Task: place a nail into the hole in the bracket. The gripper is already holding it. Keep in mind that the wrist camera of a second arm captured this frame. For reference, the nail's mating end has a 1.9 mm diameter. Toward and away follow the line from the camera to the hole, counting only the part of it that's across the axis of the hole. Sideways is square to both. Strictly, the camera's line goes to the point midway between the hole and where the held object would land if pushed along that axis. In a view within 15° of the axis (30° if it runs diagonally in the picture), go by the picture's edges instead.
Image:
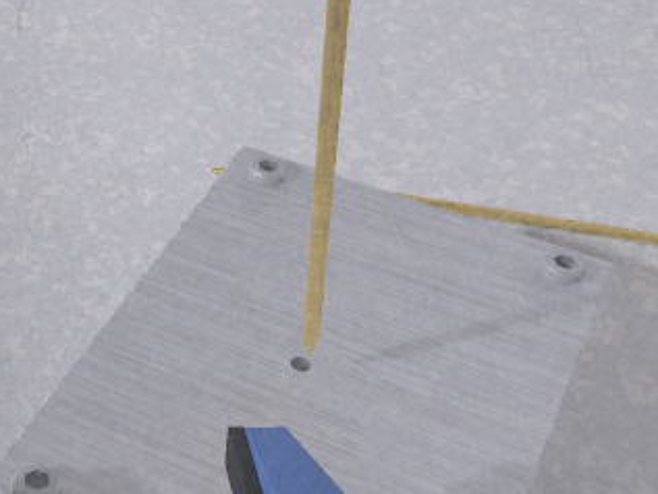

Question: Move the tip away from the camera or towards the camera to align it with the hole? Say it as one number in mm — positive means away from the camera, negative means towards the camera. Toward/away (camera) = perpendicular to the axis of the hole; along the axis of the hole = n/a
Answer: +2
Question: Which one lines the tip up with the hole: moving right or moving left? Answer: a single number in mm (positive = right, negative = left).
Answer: -1
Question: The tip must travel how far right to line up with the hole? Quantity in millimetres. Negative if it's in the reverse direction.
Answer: -1
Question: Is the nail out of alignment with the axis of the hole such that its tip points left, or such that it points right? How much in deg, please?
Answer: right, 10°
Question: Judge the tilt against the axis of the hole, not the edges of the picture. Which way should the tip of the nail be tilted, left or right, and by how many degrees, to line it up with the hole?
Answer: Left, 10 degrees
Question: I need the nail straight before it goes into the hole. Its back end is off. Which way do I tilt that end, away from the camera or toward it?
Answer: Away from the camera.
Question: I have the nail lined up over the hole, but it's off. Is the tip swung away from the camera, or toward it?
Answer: Away from the camera.
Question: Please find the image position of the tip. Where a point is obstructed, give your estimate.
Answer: (309, 354)
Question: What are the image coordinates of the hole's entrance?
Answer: (301, 364)
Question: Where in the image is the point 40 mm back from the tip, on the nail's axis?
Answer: (337, 21)
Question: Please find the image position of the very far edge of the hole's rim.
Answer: (303, 357)
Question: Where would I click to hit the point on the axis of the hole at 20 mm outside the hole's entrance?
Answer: (349, 220)
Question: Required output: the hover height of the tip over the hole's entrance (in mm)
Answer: 3 mm
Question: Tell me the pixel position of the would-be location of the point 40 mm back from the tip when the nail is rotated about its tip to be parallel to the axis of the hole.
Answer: (427, 8)
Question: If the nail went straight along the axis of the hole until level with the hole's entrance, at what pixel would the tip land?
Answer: (302, 375)
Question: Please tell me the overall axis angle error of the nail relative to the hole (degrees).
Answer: 11°
